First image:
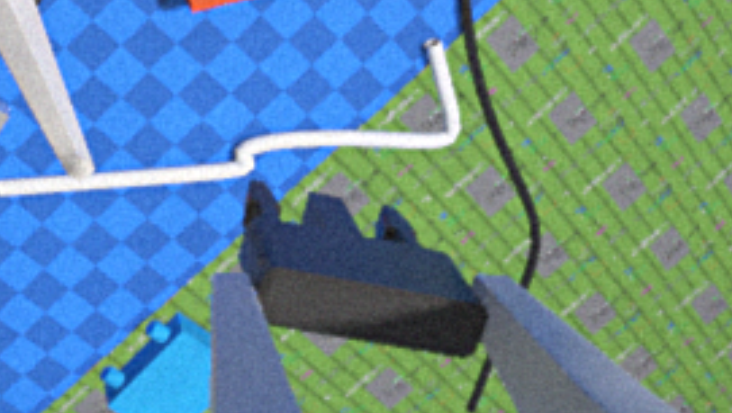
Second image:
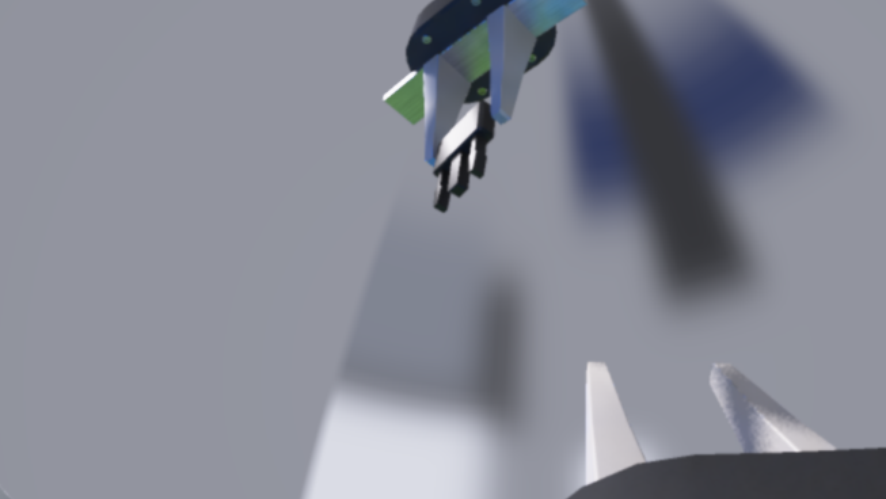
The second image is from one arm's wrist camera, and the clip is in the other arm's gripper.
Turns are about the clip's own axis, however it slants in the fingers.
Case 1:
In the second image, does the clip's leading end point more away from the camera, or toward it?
toward

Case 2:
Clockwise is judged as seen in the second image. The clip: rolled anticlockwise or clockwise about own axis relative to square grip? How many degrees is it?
10 degrees anticlockwise

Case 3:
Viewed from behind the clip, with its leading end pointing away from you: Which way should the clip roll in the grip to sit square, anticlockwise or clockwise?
anticlockwise
